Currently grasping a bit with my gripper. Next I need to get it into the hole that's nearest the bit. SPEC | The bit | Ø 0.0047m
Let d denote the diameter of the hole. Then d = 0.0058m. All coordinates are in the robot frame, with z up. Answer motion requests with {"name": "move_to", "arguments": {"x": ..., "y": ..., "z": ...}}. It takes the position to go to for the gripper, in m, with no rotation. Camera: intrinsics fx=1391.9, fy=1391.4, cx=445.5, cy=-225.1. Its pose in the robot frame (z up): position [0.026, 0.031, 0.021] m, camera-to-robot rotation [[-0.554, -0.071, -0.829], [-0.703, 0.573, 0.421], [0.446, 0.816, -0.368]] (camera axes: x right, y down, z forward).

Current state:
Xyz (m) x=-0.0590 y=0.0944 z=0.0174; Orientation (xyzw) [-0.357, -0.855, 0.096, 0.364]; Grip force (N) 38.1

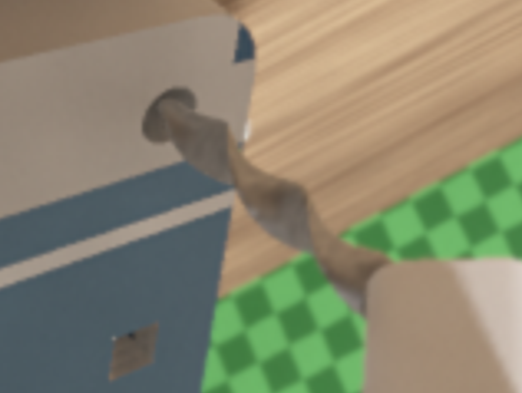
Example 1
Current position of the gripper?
x=-0.0590 y=0.0944 z=0.0174
